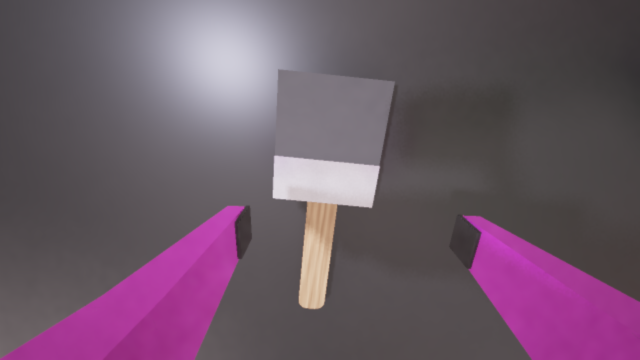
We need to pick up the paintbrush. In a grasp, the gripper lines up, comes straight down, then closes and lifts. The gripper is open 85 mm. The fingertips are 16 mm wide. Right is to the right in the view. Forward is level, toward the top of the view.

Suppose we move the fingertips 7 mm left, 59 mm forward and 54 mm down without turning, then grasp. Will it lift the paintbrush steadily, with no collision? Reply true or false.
true

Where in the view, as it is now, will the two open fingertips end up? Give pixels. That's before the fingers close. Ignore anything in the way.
(255, 79) and (410, 85)

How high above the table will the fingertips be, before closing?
2 mm

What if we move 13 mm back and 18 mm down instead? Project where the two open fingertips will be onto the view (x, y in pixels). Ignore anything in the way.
(263, 227) and (430, 234)

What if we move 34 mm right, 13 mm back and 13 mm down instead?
(330, 234) and (505, 241)

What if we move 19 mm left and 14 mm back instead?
(210, 250) and (402, 258)

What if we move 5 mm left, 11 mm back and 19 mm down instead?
(253, 223) and (421, 230)

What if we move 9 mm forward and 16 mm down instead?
(259, 189) and (439, 197)

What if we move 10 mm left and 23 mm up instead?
(201, 255) and (454, 266)

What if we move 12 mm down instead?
(258, 209) and (440, 217)

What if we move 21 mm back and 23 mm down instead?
(266, 236) and (424, 243)
